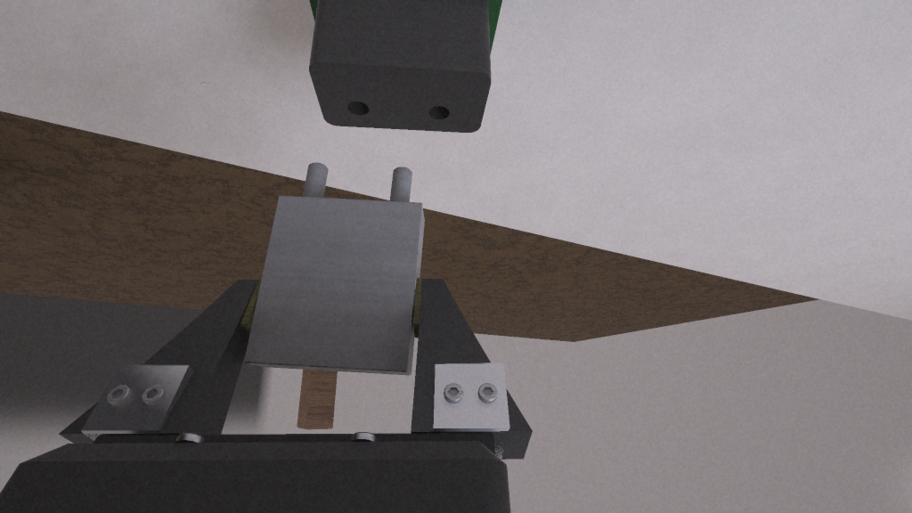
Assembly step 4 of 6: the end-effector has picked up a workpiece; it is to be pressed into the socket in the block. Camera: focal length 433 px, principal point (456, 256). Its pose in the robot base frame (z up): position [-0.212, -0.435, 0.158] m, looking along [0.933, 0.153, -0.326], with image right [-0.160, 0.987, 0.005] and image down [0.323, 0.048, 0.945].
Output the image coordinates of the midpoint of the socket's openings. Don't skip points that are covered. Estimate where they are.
(399, 110)
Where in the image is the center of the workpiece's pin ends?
(360, 168)
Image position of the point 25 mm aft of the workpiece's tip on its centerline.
(351, 235)
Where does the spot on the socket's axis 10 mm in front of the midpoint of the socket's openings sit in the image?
(398, 134)
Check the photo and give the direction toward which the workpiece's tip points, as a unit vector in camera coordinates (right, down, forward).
[0.05, -0.94, 0.33]
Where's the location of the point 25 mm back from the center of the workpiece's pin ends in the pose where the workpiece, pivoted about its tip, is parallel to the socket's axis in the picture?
(355, 235)
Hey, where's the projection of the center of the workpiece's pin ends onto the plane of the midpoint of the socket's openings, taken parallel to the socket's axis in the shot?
(365, 110)
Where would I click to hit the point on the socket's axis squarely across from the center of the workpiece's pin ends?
(396, 169)
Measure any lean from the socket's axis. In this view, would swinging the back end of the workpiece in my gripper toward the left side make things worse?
Yes
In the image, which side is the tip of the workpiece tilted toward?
Right
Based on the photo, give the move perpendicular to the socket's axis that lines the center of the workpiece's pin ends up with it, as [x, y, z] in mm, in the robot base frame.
[-1.6, 12.2, 0.0]
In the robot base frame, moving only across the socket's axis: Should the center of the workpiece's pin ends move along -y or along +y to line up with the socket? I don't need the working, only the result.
+y
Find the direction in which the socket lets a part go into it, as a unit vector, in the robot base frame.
[0.00, 0.00, -1.00]
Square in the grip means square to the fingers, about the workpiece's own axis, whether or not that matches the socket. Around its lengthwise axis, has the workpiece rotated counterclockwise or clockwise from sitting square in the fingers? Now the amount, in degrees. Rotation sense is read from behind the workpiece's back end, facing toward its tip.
0°
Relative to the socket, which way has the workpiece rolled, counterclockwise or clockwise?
counterclockwise
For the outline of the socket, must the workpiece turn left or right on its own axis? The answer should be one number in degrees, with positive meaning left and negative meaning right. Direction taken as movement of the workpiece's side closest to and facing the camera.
-5
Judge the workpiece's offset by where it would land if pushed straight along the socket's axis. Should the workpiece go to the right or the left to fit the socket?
It should go to the right.
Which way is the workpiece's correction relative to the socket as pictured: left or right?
Right
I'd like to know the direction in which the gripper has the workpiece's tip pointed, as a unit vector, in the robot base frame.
[0.00, 0.06, -1.00]
